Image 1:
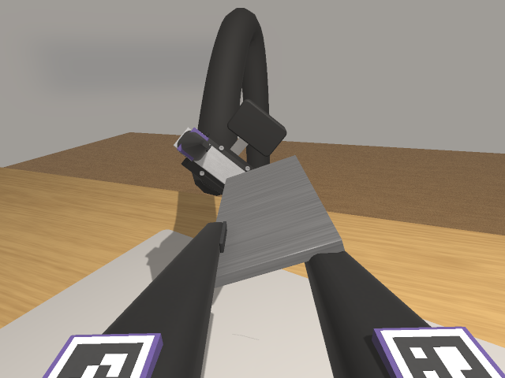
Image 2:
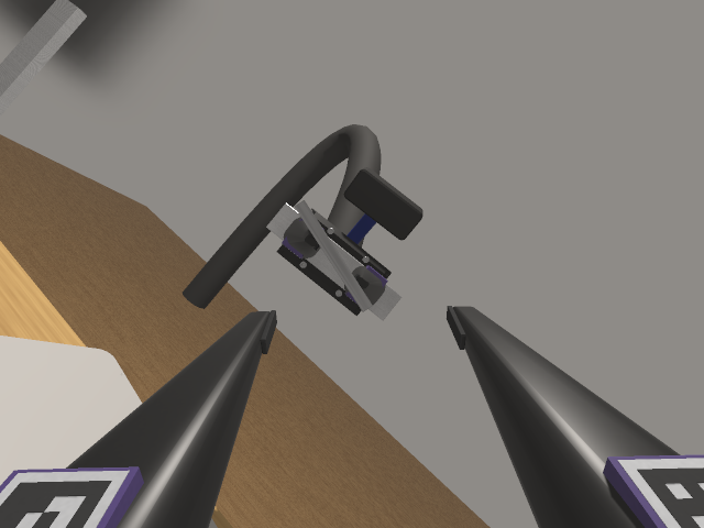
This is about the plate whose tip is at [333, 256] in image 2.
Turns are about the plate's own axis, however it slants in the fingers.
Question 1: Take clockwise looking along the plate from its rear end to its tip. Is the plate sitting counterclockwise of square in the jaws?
yes
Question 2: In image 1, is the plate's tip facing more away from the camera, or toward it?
away
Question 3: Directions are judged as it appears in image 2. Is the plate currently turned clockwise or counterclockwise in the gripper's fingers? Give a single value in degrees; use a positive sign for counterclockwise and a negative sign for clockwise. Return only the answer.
-18.1
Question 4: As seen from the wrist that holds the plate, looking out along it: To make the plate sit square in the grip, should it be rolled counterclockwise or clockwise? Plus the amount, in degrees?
clockwise, 18.1°
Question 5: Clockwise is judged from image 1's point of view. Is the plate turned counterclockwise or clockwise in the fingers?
counterclockwise
